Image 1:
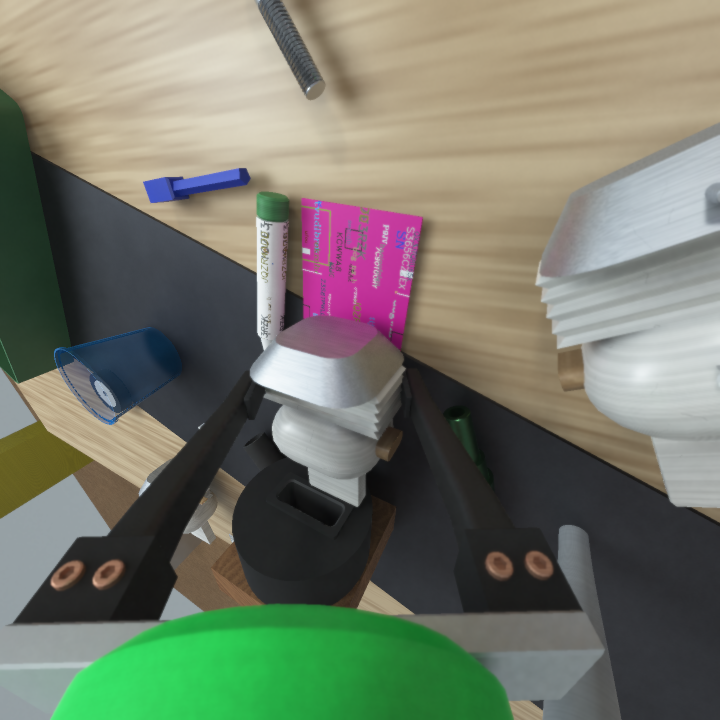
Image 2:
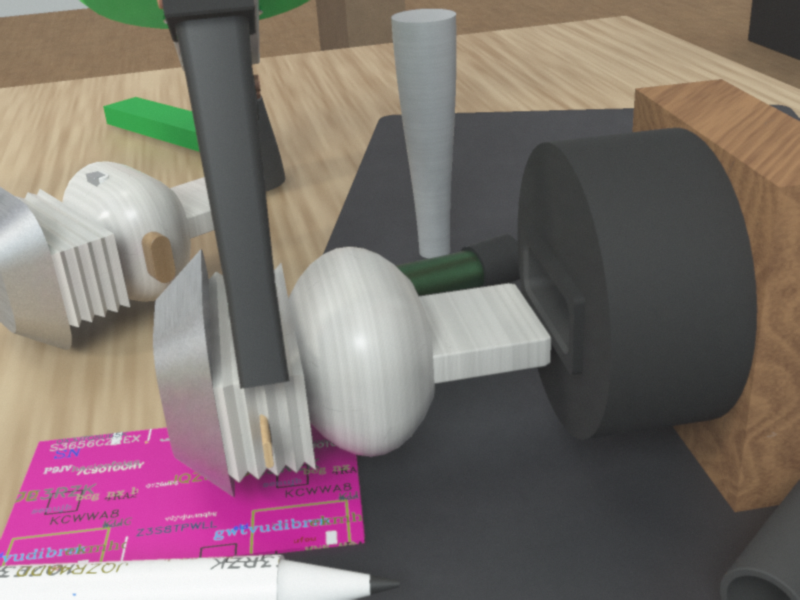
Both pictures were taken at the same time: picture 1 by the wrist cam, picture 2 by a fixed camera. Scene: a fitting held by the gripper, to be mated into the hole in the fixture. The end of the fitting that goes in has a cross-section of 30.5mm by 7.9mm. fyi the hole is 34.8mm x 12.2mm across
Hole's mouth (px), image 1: (310, 501)
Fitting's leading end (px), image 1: (337, 490)
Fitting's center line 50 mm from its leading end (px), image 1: (332, 418)
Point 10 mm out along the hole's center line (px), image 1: (308, 488)
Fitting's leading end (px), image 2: (531, 322)
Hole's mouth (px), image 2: (544, 295)
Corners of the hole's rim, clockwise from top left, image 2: (524, 243), (568, 307), (567, 353), (524, 286)
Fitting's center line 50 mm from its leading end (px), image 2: (338, 351)
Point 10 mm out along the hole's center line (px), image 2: (504, 301)
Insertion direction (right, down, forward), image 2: [0.98, -0.13, 0.11]
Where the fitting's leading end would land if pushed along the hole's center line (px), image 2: (533, 321)
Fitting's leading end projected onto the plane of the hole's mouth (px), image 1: (337, 491)

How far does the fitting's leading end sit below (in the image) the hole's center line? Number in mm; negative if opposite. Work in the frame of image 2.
6

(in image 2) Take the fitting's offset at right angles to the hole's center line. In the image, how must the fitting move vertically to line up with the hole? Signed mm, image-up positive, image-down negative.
+6 mm

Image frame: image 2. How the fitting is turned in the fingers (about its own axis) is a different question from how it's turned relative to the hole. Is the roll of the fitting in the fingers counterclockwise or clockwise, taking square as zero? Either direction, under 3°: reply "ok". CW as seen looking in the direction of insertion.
Clockwise

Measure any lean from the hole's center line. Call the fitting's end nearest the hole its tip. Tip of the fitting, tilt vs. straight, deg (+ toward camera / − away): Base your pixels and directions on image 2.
-2°

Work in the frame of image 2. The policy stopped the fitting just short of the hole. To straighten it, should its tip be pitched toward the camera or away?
Its tip should be pitched toward the camera.

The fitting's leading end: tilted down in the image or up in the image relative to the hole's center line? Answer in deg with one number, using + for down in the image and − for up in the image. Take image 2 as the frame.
-1

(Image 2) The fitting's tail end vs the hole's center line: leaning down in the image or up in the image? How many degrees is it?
Down, 1°

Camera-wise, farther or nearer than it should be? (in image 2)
Farther

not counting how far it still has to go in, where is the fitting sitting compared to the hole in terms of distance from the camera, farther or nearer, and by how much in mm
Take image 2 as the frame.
farther, 14 mm

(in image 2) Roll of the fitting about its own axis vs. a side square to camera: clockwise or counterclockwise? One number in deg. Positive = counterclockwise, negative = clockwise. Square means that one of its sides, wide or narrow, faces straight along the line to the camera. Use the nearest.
-31

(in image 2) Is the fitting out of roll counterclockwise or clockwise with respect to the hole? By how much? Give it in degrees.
0°

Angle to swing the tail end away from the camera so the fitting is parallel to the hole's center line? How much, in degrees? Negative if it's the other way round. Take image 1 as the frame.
-1
